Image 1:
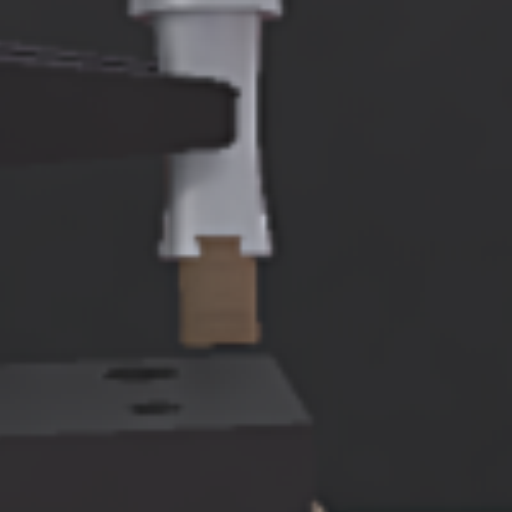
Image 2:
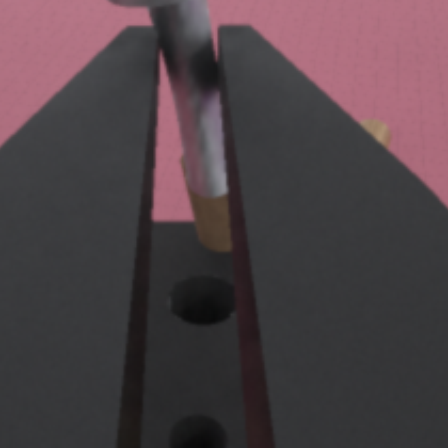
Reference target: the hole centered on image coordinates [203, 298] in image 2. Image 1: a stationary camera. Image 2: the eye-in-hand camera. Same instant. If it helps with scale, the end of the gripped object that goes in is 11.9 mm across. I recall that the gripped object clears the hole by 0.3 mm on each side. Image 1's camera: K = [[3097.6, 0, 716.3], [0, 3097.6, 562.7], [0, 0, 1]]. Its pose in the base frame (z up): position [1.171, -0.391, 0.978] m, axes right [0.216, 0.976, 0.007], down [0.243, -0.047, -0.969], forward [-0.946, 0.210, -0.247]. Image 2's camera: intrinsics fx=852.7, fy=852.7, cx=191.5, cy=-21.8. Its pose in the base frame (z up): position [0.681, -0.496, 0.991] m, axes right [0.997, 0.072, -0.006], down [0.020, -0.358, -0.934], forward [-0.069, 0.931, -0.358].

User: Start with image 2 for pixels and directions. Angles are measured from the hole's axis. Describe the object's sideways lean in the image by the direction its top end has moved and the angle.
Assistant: Left, 11°

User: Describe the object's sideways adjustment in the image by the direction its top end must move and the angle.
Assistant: Right, 11°

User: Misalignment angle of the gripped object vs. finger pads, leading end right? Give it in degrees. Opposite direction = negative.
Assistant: 11

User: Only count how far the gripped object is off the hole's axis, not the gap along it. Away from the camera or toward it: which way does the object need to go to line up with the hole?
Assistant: toward

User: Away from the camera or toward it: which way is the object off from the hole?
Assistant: away

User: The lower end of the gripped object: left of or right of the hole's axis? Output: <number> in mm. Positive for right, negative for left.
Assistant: 5

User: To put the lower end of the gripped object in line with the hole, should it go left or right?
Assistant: Left

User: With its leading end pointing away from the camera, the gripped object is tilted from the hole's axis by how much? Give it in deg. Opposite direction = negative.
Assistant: -1

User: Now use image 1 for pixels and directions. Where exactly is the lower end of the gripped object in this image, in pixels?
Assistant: [220, 344]

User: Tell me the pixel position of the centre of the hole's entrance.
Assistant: [141, 373]

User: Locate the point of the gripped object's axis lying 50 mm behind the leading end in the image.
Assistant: [207, 29]

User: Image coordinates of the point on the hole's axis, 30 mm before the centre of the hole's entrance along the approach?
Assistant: [134, 186]

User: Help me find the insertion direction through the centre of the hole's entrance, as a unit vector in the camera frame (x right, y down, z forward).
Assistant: [-0.01, 0.97, 0.25]

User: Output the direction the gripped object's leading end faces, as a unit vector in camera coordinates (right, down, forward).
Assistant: [0.03, 1.00, 0.06]

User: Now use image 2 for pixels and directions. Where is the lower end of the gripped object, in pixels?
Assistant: [229, 231]

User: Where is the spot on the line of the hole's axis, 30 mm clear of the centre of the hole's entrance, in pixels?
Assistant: [203, 153]

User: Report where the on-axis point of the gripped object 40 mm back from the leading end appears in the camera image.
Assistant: [186, 42]

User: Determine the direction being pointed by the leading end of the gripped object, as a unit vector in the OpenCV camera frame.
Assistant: [0.20, 0.92, 0.34]

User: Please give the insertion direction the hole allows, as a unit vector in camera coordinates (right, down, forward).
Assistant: [0.01, 0.93, 0.36]

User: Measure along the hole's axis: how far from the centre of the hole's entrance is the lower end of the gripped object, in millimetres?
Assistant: 5 mm

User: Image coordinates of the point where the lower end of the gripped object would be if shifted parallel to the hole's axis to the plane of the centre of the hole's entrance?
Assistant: [229, 253]

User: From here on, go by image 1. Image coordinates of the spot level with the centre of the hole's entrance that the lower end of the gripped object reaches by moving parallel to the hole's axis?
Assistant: [221, 375]

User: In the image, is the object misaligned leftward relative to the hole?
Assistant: No

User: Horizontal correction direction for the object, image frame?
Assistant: left

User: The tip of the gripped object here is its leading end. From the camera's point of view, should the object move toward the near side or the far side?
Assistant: Toward the far side.

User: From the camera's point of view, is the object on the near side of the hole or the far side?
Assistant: The near side.
